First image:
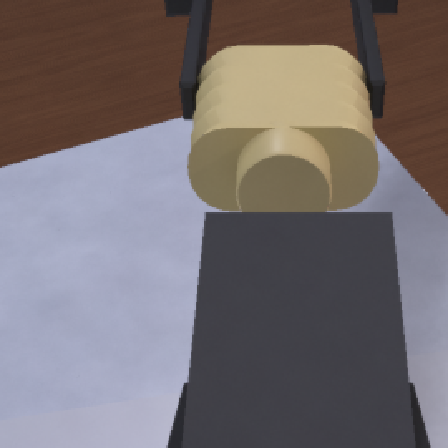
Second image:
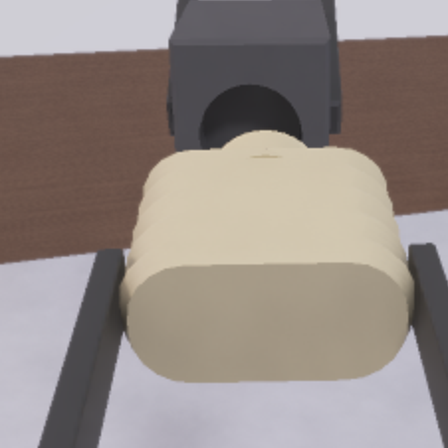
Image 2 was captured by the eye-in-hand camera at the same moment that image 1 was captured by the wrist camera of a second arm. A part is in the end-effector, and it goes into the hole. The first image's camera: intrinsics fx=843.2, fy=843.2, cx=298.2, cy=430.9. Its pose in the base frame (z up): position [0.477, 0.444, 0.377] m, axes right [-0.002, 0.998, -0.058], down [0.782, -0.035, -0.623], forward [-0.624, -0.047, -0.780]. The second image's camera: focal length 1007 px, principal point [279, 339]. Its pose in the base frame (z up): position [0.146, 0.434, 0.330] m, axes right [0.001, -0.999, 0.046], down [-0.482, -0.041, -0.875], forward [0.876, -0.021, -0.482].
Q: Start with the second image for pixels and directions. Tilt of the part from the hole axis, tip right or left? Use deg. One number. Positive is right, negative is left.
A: -1
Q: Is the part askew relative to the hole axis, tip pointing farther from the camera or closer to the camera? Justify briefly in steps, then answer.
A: If it were straight, the part would be seen about 18° from end-on
It's seen about 23° from end-on
Its tail end leans 23 - 18 = 5° farther from the camera, so its tip points closer to the camera
Answer: closer
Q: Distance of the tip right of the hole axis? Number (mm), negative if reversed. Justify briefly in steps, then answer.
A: Tip at [265, 182], hole at [250, 135]
Gap along the axis ≈ 29.8 mm
Pushed straight in, it lands at [266, 139]
Its miss has a component of 16.4 px right
Scale that way ≈ 4.75 px/mm
Offset = 16.4 / 4.75 = 3.5 mm
Answer: 3.5
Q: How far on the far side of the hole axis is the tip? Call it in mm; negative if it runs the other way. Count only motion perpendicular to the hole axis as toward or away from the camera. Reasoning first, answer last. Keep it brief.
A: The second image: tip at [265, 182], hole at [250, 135]
The first image: tip at [283, 196], hole at [299, 290]
Let g be the gap along the axis, d the offset away from the second image's camera, and s the offset to the right in the second image
s ≈ 3.5 mm
In the second image it looks 8.2 mm out along the axis: 0.26 g + 0.96 d - 0.03 s = 8.2
In the first image it looks 20.2 mm out along the axis: 0.7 g - 0.72 d - 0.06 s = 20.2
Solving: g = 29.8 mm, d = 0.6 mm
Answer: 0.6
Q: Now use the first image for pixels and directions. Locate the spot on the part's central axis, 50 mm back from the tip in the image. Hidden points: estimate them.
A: [282, 86]
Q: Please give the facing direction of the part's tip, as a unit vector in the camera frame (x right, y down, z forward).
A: [0.02, 0.75, -0.66]
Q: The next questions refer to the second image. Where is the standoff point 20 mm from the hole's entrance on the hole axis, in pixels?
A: [248, 163]
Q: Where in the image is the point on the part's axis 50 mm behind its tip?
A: [267, 319]
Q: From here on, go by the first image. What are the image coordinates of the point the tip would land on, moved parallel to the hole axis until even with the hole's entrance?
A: [282, 293]
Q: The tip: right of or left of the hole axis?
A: left
